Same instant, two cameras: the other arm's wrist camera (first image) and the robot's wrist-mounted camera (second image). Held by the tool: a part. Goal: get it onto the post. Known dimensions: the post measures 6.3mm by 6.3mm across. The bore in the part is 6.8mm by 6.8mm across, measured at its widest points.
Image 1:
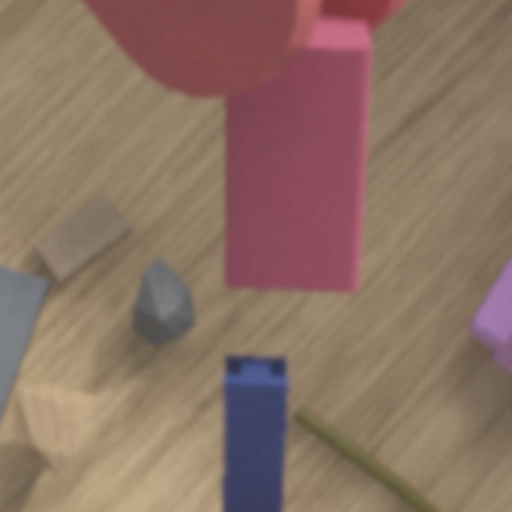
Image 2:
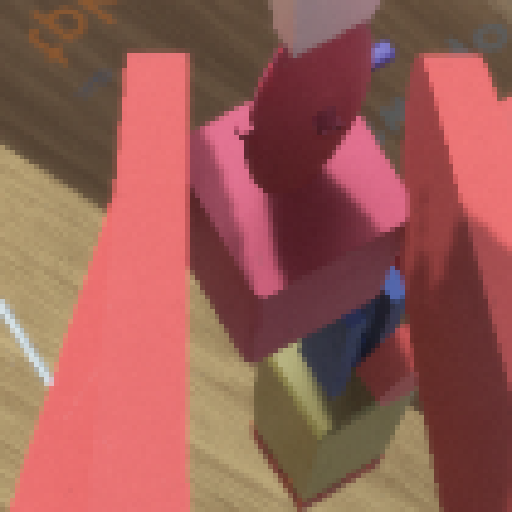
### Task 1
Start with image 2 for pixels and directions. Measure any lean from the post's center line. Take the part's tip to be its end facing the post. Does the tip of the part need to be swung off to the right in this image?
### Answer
Yes.
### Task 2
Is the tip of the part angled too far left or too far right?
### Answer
Too far left
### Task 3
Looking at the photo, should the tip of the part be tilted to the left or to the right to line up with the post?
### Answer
To the right.
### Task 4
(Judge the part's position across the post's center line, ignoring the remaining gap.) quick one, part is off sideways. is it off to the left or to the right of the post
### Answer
to the left
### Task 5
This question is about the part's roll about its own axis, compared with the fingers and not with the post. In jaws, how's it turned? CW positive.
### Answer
-29.3°
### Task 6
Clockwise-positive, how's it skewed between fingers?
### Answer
-29.3°
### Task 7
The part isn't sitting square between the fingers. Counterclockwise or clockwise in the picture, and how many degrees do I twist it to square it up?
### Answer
Clockwise, 29.3°
